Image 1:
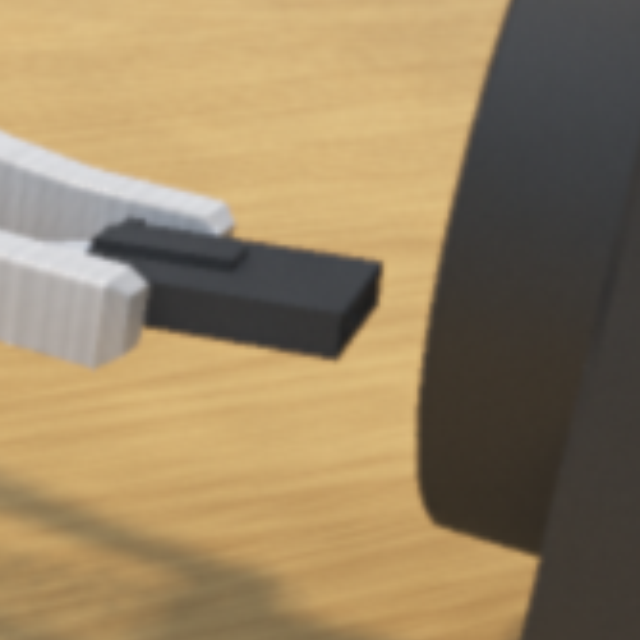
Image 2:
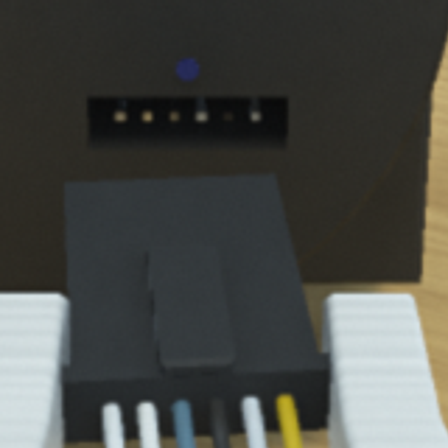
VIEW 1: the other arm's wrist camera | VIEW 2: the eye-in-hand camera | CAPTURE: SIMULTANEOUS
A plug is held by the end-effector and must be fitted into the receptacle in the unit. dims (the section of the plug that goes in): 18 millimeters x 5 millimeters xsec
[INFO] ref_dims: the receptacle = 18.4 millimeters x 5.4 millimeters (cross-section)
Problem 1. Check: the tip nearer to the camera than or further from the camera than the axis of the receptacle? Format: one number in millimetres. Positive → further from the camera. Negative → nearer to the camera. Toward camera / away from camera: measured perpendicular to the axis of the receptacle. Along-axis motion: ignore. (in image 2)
2.0

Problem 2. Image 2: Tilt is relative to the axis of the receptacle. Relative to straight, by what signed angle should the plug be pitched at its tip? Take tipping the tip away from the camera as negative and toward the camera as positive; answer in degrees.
-4°

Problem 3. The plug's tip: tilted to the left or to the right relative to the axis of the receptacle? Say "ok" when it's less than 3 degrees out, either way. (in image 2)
Left
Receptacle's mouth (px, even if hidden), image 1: [478, 327]
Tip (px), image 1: [362, 309]
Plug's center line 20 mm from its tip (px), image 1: [172, 278]
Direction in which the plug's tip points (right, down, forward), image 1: [0.93, 0.17, -0.34]
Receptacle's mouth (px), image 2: [187, 123]
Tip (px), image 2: [169, 201]
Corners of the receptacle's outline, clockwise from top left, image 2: [86, 96], [288, 96], [287, 150], [88, 150]
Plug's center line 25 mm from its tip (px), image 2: [194, 378]
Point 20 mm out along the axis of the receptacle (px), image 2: [186, 225]
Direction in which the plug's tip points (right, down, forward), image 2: [-0.09, -0.47, 0.88]
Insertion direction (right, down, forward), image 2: [0.00, -0.41, 0.91]
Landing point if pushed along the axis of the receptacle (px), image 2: [171, 143]
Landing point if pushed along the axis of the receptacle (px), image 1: [478, 341]
